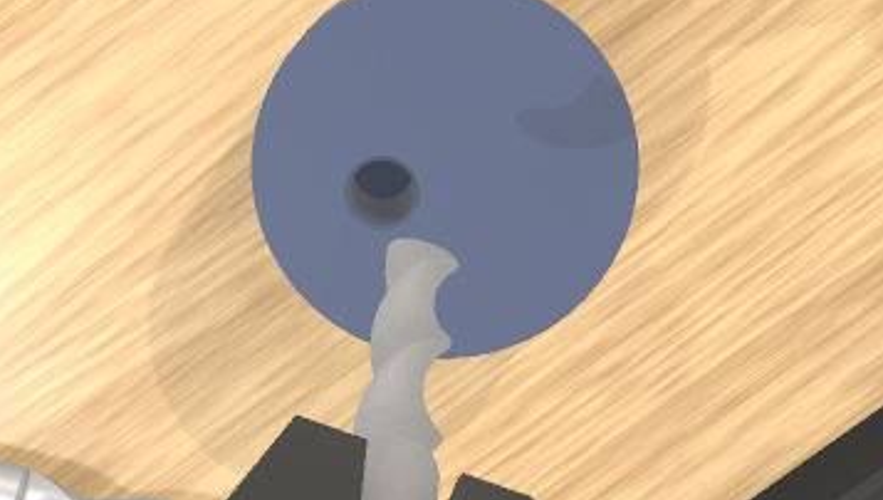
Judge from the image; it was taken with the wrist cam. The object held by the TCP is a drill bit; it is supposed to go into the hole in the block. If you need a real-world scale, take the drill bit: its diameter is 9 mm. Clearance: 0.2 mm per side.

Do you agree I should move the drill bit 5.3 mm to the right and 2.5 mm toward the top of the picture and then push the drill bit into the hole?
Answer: No. That move goes the wrong way. Swing the drill bit's rear end 4° to the right and 11° toward the top of the picture, pivoting on its leading end. Shift the drill bit 5.3 mm to the left and 2.5 mm toward the top of the picture. Then guide it straight in.
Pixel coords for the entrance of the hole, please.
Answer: (382, 193)
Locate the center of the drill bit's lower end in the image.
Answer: (423, 256)
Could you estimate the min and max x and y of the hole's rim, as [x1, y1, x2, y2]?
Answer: [349, 161, 414, 225]
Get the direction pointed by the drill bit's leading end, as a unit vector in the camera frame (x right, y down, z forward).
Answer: [-0.01, -0.36, 0.93]
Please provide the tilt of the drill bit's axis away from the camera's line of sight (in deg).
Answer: 22
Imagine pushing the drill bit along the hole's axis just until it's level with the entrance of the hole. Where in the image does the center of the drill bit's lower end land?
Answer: (419, 210)
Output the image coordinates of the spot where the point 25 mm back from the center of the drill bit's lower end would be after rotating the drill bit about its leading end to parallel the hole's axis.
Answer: (426, 299)
